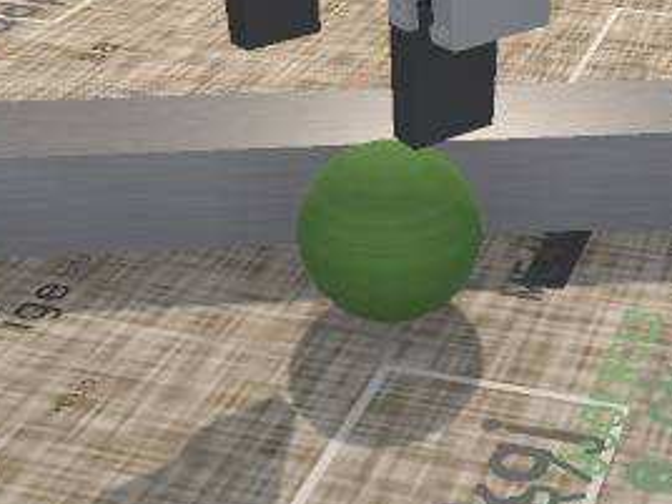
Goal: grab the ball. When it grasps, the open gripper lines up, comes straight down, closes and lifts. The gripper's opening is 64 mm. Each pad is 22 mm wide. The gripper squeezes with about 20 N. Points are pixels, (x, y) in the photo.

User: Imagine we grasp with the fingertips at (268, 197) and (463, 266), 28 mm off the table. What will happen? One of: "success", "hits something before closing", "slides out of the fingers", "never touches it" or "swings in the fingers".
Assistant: success
